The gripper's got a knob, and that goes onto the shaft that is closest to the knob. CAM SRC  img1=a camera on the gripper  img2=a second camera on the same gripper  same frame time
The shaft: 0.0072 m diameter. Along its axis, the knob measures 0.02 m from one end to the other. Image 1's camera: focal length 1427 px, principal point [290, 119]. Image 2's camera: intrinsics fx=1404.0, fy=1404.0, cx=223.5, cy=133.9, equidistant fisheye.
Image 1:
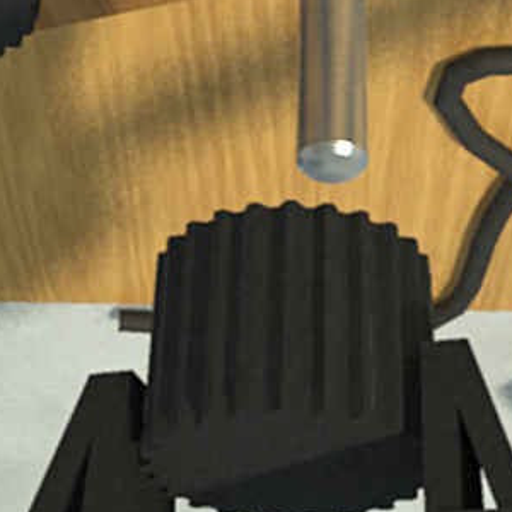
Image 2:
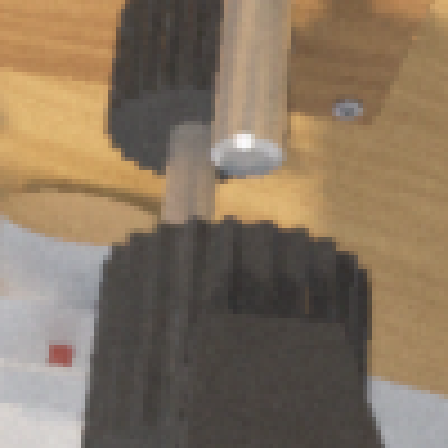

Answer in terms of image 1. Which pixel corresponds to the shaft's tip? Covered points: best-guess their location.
[332, 168]

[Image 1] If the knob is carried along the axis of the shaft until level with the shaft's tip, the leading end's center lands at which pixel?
[295, 176]

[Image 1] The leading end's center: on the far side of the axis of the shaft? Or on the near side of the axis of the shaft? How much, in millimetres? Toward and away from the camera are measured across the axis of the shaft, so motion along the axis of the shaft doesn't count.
far side, 1.6 mm

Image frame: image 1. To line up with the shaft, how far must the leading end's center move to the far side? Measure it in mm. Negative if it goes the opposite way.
-1.6

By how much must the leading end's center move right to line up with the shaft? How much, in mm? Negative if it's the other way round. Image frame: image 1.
3.7

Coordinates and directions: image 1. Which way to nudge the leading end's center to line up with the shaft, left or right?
right

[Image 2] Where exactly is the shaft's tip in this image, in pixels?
[247, 163]

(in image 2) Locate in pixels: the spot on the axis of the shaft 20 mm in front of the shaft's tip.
[233, 349]

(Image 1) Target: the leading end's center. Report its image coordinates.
[293, 273]

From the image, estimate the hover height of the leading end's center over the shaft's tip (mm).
11.0 mm

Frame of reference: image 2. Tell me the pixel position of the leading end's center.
[236, 281]

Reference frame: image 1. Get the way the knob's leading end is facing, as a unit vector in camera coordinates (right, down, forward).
[0.02, -0.81, 0.58]

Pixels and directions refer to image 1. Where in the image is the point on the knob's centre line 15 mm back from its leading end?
[290, 420]

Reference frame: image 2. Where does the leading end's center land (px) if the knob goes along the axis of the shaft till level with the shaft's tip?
[243, 183]

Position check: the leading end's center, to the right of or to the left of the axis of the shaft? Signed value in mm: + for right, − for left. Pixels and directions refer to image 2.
-0.2

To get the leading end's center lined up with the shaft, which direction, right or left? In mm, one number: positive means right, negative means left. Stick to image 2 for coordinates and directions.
0.2
